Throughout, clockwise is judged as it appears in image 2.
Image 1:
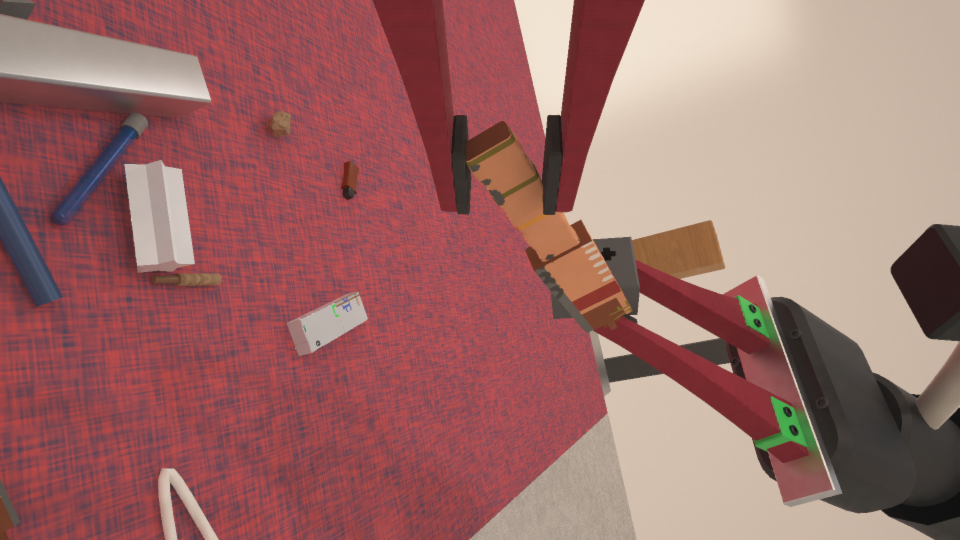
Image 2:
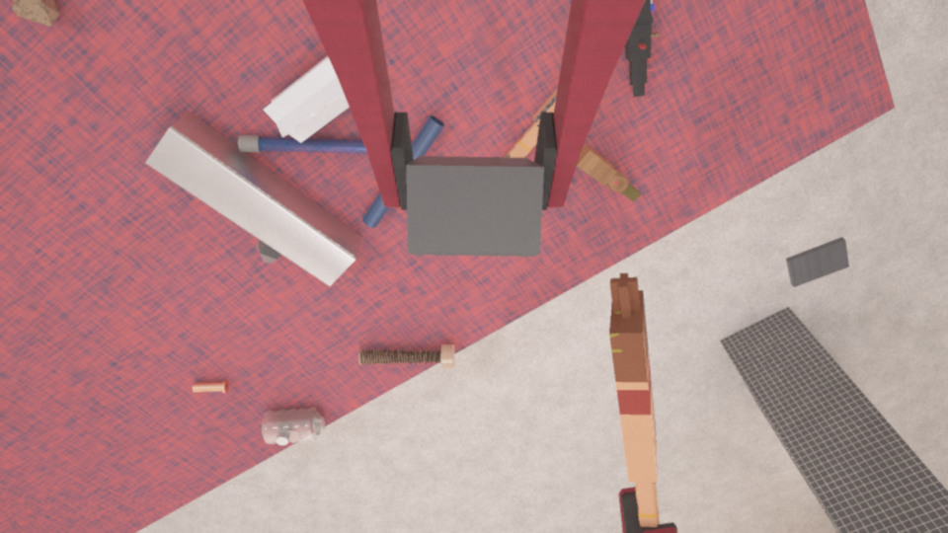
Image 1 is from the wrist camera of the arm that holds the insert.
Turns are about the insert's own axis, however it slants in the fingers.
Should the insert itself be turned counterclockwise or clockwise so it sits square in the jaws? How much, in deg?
counterclockwise, 20°

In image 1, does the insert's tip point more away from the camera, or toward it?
away
